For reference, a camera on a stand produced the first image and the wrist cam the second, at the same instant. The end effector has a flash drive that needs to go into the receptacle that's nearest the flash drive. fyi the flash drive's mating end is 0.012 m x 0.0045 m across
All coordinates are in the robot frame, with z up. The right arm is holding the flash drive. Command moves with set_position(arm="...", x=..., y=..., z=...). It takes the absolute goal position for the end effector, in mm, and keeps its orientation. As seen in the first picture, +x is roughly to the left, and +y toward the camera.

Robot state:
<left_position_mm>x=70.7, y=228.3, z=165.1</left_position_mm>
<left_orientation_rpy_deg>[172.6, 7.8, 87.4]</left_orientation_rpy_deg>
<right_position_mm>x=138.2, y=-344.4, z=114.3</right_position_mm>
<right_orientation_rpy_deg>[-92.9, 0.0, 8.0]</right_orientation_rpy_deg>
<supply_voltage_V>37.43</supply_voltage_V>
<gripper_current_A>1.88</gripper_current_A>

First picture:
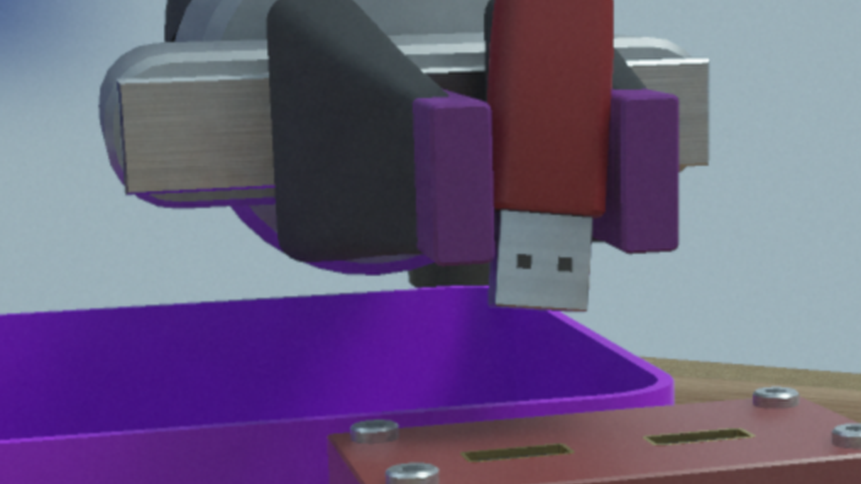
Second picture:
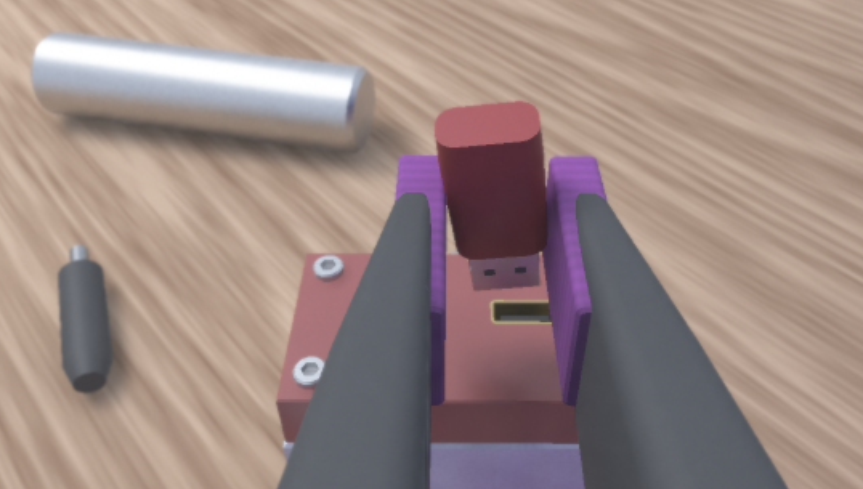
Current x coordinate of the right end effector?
138.2

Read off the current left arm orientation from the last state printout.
[172.6, 7.8, 87.4]

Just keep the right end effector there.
set_position(arm="right", x=138.2, y=-344.4, z=114.3)
